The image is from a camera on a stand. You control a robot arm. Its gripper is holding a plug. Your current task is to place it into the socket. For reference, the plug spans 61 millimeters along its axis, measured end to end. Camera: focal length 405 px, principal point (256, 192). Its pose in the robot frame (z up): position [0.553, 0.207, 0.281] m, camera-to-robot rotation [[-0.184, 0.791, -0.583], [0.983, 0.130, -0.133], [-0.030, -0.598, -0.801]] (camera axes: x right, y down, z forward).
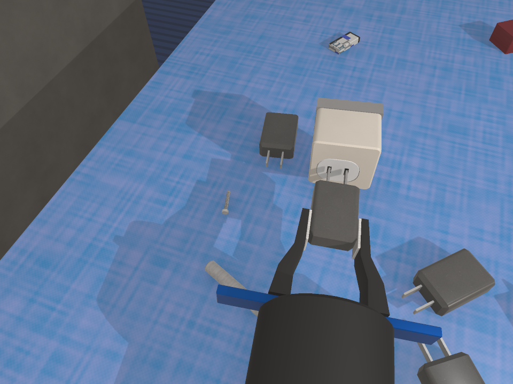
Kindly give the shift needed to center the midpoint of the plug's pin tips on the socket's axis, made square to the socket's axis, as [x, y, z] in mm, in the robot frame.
[0.0, 0.2, -2.1]

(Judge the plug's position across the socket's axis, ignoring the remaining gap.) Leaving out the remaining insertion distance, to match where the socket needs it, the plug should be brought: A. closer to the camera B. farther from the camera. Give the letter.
B

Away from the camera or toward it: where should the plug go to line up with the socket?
Away from it

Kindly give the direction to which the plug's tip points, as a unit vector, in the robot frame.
[-1.00, 0.00, 0.04]

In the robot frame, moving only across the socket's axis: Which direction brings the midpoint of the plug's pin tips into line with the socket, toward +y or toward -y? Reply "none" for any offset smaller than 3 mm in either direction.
none
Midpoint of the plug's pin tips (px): (337, 171)
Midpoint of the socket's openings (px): (337, 170)
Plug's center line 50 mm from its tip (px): (332, 229)
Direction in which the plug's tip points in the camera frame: [0.18, -0.81, 0.55]
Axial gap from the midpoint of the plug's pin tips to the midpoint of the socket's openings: 2.0 mm
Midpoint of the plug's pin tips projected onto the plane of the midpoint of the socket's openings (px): (337, 169)
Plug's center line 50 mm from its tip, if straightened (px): (332, 227)
